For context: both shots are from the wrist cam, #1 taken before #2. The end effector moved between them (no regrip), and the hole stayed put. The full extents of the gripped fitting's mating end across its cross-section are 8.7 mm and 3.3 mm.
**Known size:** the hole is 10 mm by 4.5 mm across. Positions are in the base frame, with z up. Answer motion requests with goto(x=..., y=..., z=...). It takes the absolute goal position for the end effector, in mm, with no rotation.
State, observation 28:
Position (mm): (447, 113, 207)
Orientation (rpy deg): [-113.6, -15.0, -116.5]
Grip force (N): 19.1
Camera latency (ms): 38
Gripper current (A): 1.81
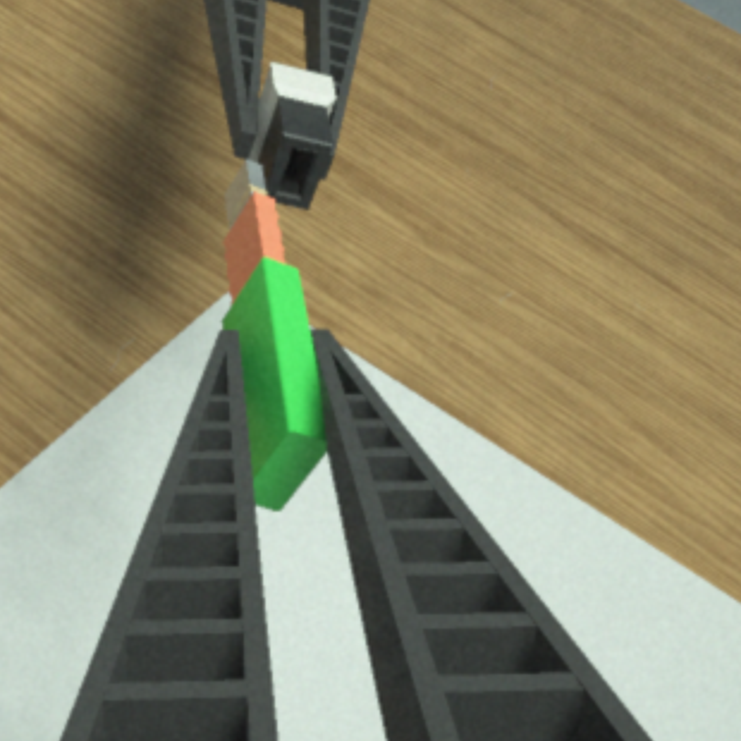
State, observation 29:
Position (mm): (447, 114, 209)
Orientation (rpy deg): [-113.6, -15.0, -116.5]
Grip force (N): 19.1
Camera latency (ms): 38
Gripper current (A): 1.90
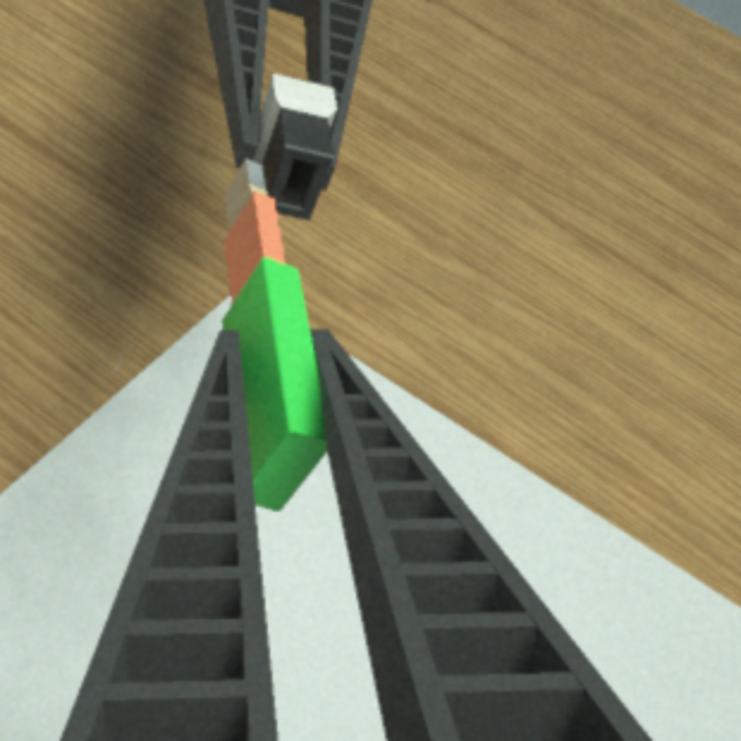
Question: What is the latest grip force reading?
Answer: 19.1 N
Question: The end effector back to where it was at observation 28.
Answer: goto(x=447, y=113, z=207)
